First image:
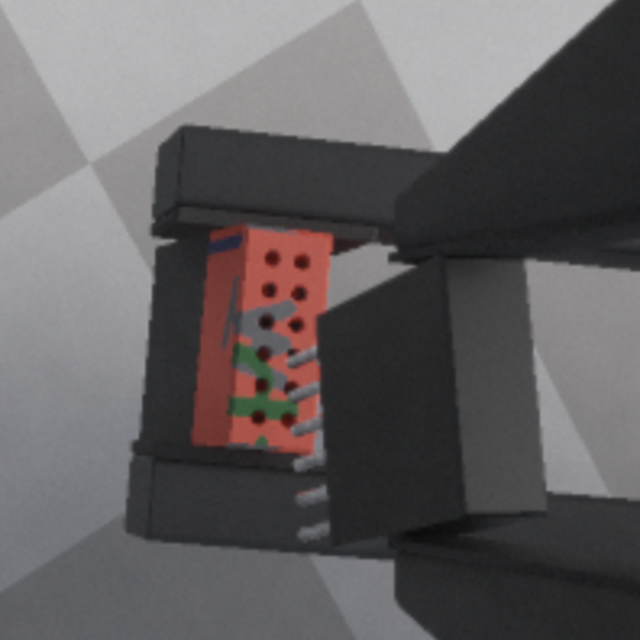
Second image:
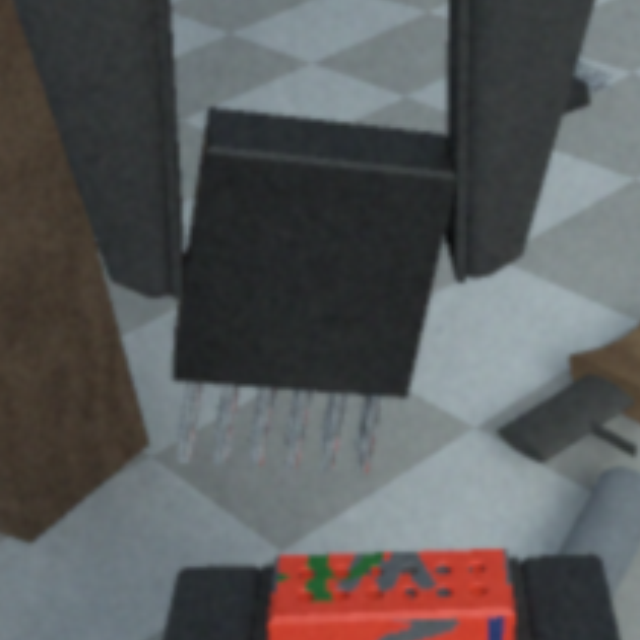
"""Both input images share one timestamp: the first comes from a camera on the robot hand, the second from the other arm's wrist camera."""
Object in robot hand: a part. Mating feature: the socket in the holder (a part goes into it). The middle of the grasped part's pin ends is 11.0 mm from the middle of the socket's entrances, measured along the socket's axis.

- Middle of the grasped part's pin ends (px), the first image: (313, 448)
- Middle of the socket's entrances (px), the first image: (280, 339)
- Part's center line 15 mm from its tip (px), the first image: (411, 413)
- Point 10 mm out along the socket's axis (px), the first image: (328, 335)
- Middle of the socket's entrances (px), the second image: (392, 581)
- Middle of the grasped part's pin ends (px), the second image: (273, 452)
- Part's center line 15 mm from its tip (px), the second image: (306, 277)
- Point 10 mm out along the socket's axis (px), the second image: (391, 468)
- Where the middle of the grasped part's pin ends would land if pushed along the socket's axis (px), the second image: (278, 577)
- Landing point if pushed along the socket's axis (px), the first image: (261, 444)

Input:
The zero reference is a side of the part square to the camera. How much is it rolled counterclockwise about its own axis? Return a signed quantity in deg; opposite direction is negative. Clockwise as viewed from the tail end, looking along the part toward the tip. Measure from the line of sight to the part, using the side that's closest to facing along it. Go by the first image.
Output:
-17.4

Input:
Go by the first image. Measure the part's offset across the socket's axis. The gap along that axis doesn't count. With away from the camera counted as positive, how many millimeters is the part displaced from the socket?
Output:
-2 mm

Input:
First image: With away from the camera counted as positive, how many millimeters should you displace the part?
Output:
2 mm

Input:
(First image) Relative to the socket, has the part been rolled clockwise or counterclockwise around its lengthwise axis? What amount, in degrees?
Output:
5.2 degrees counterclockwise

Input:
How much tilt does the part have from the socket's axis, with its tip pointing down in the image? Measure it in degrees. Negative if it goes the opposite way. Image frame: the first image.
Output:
10.0

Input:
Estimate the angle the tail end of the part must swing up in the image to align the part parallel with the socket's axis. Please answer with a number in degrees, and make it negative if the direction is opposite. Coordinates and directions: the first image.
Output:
-10.0

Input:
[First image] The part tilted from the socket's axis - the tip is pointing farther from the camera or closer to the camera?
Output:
Closer

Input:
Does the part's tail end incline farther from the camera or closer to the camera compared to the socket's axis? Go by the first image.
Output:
Farther

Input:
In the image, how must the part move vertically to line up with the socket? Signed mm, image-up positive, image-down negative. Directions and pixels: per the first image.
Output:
+8 mm

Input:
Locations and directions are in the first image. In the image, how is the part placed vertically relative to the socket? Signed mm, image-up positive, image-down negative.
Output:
-8 mm
